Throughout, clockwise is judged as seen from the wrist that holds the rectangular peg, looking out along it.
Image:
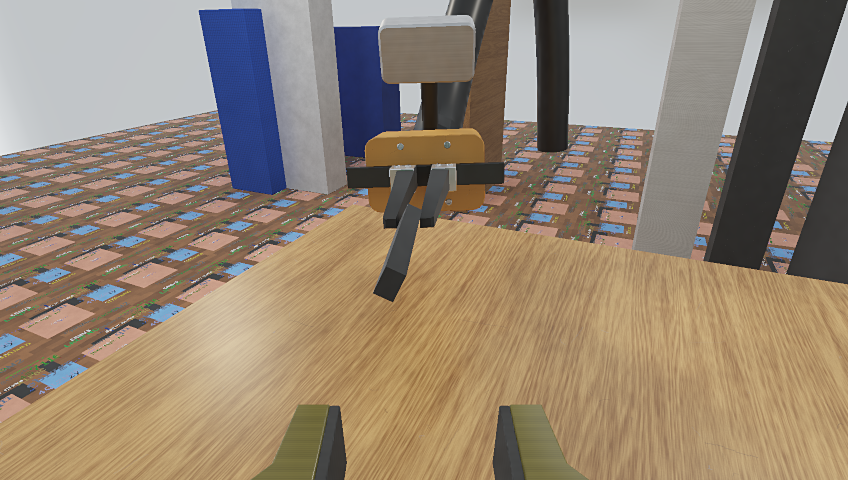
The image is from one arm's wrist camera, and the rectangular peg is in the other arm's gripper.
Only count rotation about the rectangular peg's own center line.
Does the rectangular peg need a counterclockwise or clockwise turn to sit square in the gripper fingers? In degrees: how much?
Clockwise, 28 deg
